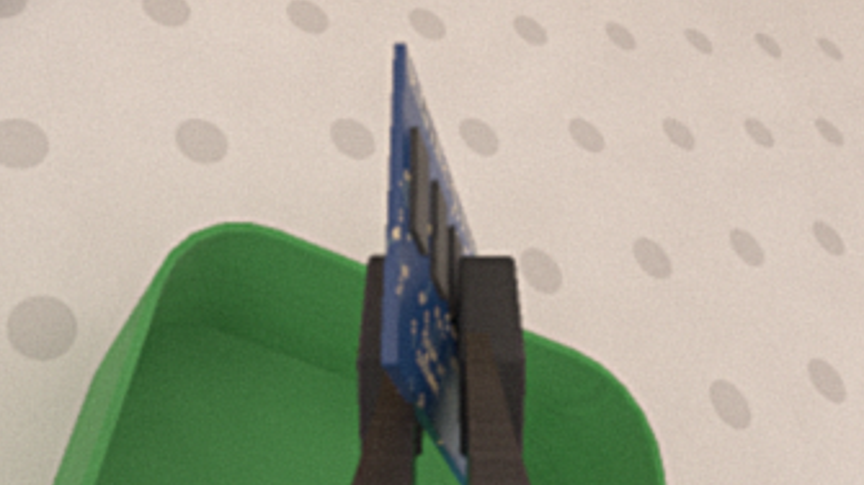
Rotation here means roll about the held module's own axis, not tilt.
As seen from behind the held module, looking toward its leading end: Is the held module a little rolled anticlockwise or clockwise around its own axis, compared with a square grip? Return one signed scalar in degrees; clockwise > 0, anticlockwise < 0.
-9.8
